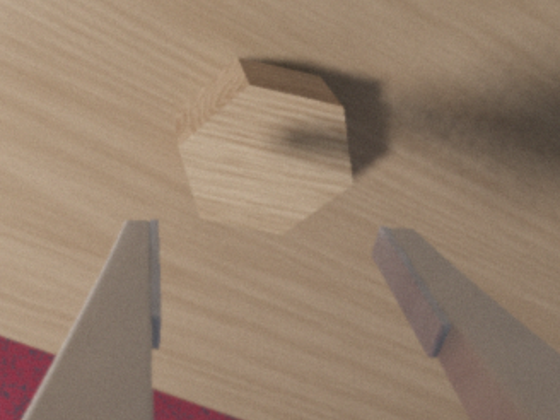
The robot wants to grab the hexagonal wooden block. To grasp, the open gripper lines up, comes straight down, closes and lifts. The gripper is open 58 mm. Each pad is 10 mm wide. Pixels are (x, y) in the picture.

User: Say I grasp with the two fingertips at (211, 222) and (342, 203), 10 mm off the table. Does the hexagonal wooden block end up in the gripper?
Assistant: No
